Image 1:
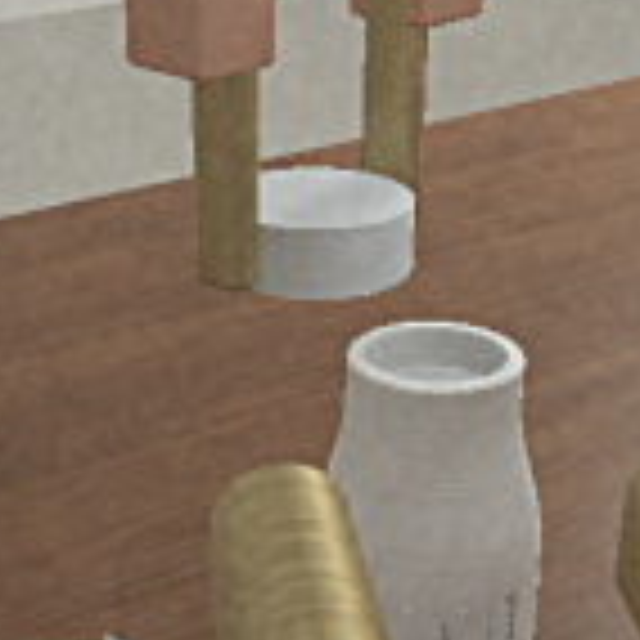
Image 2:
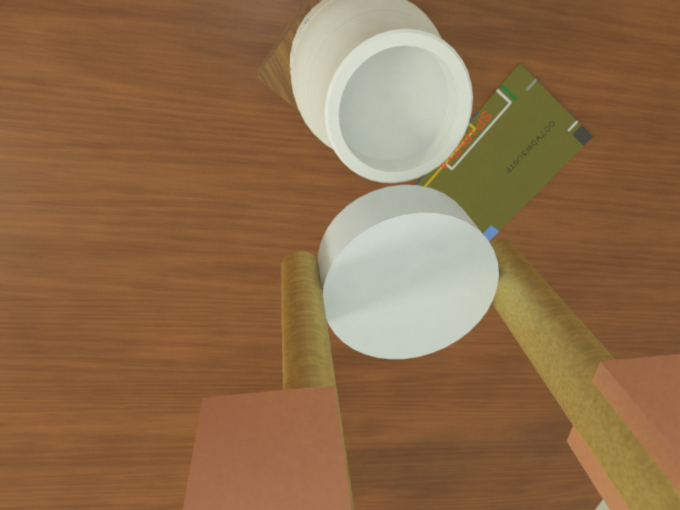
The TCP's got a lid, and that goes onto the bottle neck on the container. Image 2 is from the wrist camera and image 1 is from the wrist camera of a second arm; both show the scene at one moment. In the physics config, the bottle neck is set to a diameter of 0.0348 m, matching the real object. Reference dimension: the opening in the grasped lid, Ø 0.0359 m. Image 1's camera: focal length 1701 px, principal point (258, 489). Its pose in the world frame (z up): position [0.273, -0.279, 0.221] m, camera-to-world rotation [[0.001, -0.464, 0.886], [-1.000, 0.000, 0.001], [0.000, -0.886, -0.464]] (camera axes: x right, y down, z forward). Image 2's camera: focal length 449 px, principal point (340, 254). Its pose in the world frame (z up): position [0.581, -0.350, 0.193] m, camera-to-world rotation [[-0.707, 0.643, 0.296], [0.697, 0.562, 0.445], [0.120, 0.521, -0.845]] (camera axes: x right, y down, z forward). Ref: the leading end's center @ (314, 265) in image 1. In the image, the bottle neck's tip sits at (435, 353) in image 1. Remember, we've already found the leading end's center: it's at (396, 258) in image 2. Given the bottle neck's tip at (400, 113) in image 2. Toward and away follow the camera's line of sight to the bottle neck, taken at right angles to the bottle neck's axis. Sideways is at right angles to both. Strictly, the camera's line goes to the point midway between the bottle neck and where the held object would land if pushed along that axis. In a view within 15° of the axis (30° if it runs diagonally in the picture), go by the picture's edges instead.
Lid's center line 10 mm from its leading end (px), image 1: (315, 219)
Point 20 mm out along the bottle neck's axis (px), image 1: (440, 257)
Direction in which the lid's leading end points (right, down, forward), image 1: [0.00, 0.89, 0.46]
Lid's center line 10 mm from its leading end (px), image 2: (406, 281)
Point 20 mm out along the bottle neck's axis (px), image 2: (424, 139)
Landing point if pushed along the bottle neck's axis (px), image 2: (388, 239)
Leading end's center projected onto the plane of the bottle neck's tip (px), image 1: (313, 308)
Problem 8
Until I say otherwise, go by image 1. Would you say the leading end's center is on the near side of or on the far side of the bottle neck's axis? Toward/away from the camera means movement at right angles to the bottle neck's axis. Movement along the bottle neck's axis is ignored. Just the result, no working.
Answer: Far side
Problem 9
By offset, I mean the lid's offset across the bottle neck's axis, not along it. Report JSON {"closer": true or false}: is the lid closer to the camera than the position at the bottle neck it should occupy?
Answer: {"closer": false}
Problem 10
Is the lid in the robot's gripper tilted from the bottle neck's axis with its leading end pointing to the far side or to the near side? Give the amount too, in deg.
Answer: 0.0 deg
